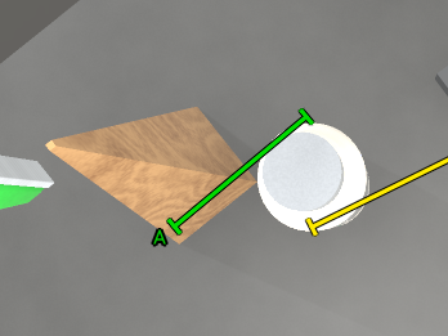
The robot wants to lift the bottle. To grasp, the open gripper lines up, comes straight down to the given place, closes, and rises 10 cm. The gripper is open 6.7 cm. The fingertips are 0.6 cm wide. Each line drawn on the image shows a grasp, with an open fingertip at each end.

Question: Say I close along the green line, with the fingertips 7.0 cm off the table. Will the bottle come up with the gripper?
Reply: No.
